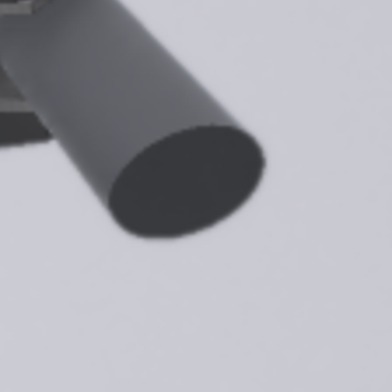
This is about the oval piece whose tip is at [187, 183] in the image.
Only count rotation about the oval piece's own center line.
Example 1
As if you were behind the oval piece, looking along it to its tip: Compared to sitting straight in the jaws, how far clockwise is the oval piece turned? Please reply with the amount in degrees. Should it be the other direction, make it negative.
6.3

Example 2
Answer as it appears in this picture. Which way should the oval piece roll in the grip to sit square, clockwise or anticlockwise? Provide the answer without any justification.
Clockwise
